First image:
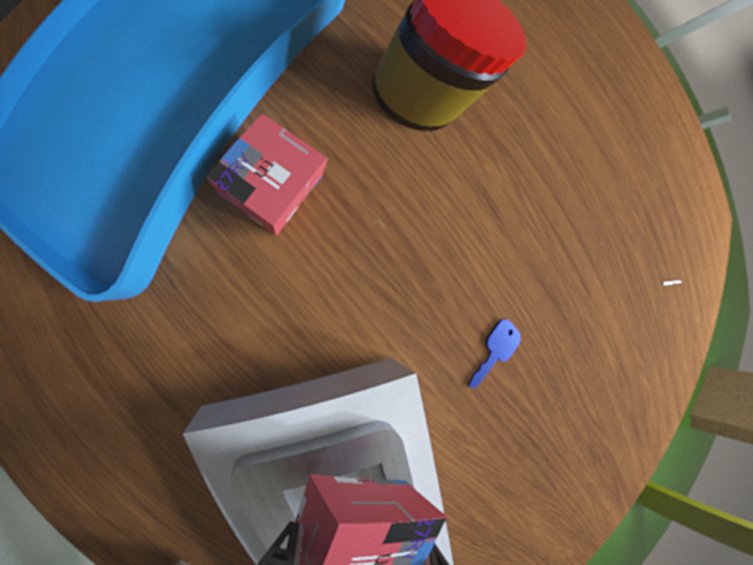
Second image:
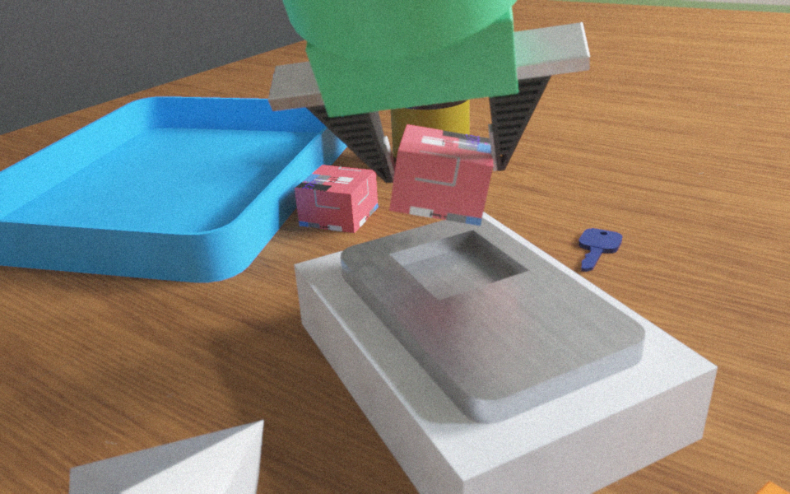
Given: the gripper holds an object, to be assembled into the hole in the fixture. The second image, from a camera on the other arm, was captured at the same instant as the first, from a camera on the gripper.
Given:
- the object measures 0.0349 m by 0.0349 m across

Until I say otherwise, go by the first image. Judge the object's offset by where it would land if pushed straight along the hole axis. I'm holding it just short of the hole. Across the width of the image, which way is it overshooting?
To the left.

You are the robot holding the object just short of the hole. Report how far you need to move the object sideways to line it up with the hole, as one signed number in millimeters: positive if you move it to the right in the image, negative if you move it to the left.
+0.6 mm

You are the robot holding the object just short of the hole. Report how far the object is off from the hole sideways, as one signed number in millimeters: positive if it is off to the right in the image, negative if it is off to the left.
-0.6 mm

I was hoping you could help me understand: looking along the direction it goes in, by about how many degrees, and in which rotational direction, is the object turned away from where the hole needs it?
33° clockwise

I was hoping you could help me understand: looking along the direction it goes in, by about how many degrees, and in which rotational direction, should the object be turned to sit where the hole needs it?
33° counterclockwise

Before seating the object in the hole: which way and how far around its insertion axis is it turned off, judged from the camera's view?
clockwise 33°

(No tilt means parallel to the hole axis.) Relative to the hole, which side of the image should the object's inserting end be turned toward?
Right

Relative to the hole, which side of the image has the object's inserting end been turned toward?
Left

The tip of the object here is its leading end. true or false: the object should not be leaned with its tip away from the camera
false

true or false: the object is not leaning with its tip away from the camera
true

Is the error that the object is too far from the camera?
No
